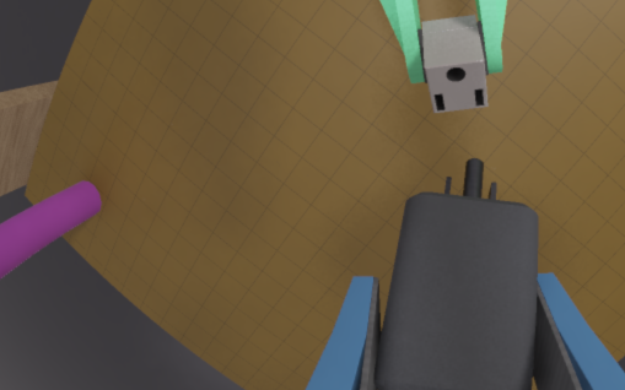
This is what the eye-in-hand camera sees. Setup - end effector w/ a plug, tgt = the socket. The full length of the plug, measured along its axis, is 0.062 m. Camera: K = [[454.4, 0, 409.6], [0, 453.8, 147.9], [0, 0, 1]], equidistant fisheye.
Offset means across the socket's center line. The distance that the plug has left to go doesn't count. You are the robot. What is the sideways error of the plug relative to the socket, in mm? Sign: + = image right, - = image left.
+1.3 mm
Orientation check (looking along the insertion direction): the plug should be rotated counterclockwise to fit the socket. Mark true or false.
True
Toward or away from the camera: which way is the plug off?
Away from the camera
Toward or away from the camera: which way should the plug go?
Toward the camera
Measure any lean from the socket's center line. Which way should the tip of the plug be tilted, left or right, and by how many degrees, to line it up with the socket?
Left, 9.5 degrees
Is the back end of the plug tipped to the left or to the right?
left
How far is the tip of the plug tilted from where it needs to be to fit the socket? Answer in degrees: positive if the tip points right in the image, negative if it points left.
+9.5°
